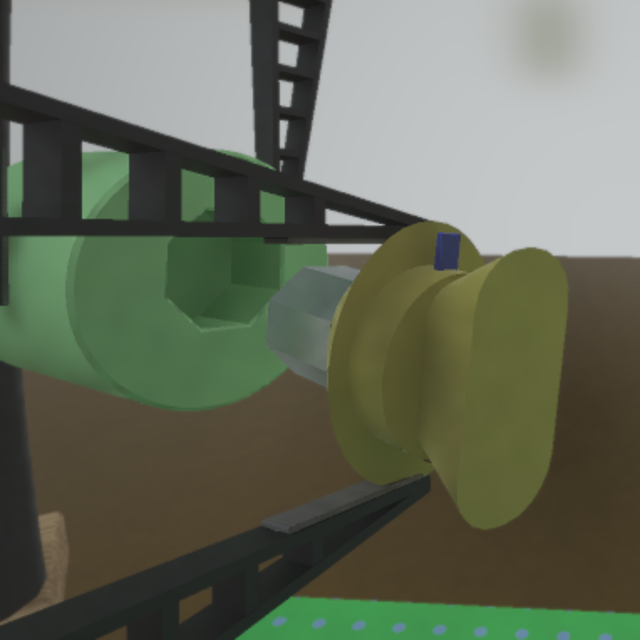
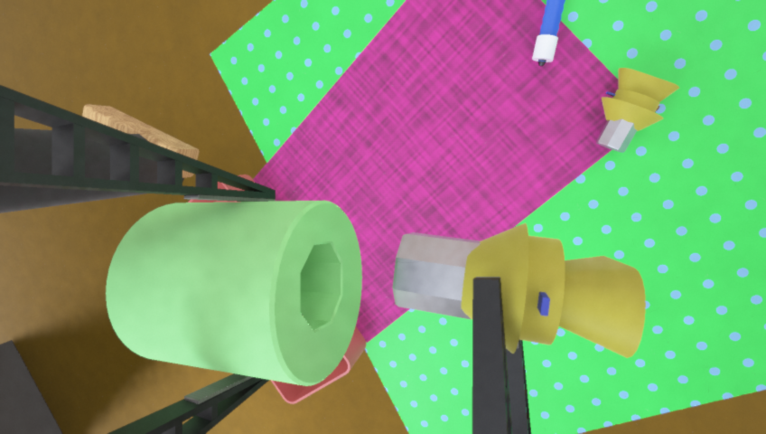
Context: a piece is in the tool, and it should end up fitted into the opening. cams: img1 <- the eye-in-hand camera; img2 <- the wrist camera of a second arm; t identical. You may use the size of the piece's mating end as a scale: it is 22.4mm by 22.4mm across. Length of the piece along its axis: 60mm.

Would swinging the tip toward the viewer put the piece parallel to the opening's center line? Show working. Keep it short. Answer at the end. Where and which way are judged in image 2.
If it were straight, the piece would be seen about 72° from end-on
It's seen about 78° from end-on
Its back end leans 78 - 72 = 6° away from the viewer, so its tip points toward the viewer
So: No

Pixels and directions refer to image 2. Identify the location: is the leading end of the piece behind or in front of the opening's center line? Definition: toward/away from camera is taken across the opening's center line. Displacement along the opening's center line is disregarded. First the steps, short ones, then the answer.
Image 2: tip at (402, 267), opening at (323, 284)
Image 1: tip at (316, 317), opening at (229, 269)
Let g be the gap along the axis, d the offset away from image 2's camera, and s the offset downward in image 2
s ≈ -6.8 mm
In image 2 it looks 23.9 mm out along the axis: 0.88 g + 0.48 d + 0.01 s = 23.9
In image 1 it looks 8.1 mm across the axis (down is positive): 1.0 d - 0.03 s = 8.1
Solving: g = 22.9 mm, d = 7.9 mm
So: Behind

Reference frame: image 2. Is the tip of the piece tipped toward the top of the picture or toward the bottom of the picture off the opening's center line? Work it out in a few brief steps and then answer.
Tip at (402, 267)
50 mm back along its center line: (573, 293)
If it were straight, that would be at (577, 276)
The difference has a component of 17.9 px toward the bottom of the picture
At about 3.66 px/mm, that's 17.9 / 3.66 = 4.9 mm
Its back end leans asin(4.9 / 50) = 6° that way, so its tip points toward the top of the picture
So: Up

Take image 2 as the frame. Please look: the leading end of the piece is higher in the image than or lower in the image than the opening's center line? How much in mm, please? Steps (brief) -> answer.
Tip at (402, 267), opening at (323, 284)
Gap along the axis ≈ 23.1 mm
Pushed straight in, it lands at (336, 264)
Its miss has a component of 21.0 px toward the top of the picture
Scale that way ≈ 3.11 px/mm
Offset = 21.0 / 3.11 = 6.8 mm
So: 6.8 mm higher
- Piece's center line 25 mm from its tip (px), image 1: (388, 342)
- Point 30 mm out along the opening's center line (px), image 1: (318, 278)
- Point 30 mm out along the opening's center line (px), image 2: (415, 291)
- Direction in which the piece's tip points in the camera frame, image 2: [-0.96, -0.11, 0.26]
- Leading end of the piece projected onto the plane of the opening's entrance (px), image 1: (250, 307)

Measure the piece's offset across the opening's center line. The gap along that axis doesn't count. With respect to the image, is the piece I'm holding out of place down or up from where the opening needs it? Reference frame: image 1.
down

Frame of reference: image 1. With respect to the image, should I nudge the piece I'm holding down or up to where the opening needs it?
up

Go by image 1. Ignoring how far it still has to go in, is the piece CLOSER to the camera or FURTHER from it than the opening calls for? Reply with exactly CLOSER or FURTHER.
FURTHER

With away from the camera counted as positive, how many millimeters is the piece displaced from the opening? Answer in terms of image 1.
6.8 mm
